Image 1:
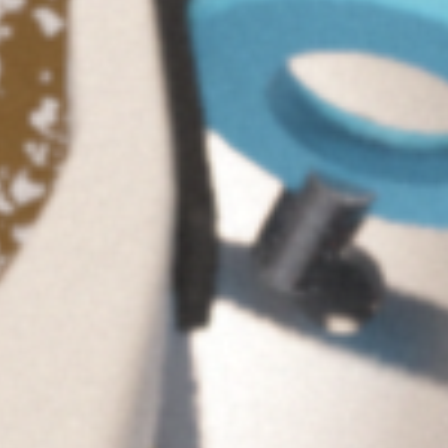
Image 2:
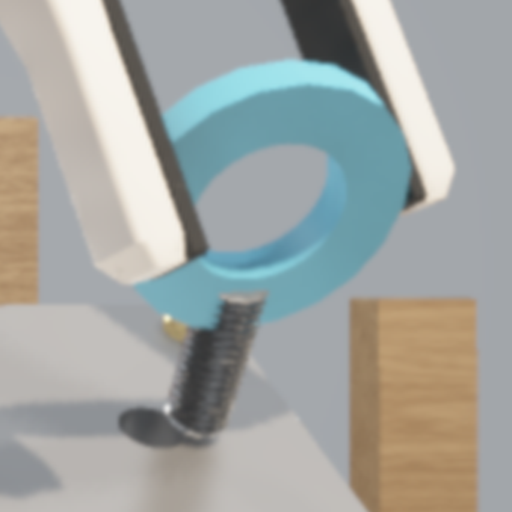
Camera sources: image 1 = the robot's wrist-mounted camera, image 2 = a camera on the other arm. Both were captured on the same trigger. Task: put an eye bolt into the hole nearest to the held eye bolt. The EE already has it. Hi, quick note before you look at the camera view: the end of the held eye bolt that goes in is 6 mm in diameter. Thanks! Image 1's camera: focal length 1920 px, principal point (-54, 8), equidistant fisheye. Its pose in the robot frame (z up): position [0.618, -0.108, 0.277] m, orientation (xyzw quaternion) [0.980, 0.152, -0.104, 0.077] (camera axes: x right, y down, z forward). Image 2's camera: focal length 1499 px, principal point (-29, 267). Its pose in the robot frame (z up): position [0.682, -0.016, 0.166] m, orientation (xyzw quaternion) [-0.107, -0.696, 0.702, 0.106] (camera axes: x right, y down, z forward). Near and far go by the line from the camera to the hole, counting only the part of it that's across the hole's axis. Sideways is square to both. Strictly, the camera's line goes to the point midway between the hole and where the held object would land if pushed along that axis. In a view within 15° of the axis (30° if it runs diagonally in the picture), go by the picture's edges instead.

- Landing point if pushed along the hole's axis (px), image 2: (192, 430)
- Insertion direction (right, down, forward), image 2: [-0.15, 0.86, 0.48]
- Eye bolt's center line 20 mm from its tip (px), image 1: (370, 125)
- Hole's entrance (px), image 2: (152, 427)
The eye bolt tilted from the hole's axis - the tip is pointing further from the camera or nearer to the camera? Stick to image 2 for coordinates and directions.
Further
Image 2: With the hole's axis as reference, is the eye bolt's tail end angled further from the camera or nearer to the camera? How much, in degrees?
9° nearer
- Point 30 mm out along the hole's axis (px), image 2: (229, 125)
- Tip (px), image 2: (196, 415)
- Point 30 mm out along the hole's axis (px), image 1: (422, 145)
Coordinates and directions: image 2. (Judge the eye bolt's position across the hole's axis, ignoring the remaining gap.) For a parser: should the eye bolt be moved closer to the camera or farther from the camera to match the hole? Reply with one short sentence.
It should be moved closer to the camera.
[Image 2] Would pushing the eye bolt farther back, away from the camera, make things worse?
Yes
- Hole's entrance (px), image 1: (340, 285)
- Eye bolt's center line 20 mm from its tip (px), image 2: (248, 239)
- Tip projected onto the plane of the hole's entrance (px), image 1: (290, 259)
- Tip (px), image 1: (293, 252)
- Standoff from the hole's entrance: 0.16 cm
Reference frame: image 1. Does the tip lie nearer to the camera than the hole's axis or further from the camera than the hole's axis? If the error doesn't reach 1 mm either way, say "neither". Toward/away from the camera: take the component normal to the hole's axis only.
neither
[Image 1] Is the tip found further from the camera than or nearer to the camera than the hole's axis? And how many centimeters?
0.00 cm
